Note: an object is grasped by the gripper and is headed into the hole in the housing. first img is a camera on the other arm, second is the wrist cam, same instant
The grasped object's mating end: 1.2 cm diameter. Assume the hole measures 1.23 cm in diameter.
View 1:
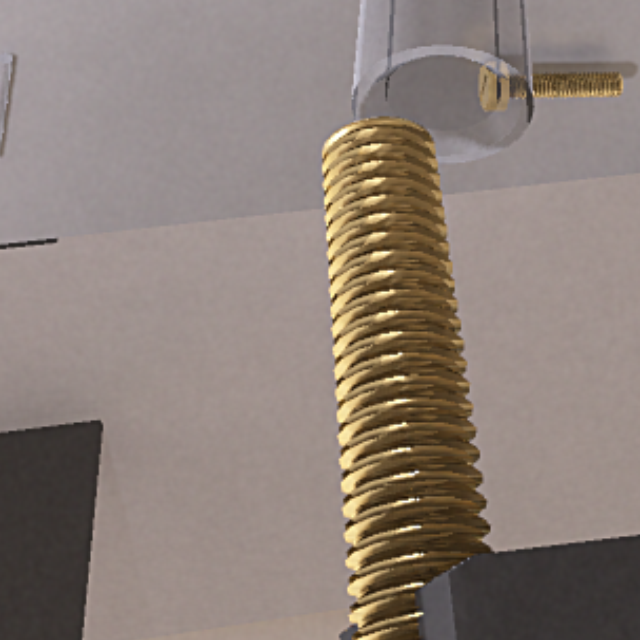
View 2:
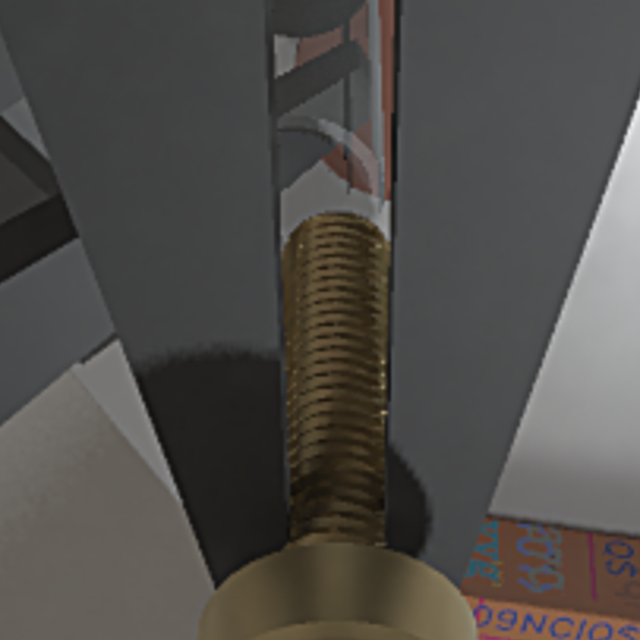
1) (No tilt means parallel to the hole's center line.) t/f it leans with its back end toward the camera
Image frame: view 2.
true

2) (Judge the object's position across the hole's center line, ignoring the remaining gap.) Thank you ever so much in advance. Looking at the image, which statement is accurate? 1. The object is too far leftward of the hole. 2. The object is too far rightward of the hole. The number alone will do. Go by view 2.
2

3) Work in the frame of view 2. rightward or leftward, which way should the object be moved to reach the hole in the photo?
leftward

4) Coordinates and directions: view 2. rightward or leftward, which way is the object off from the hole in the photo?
rightward

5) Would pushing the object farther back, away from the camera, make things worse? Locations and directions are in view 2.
Yes

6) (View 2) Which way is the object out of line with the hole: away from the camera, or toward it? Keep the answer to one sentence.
It is out of line away from the camera.
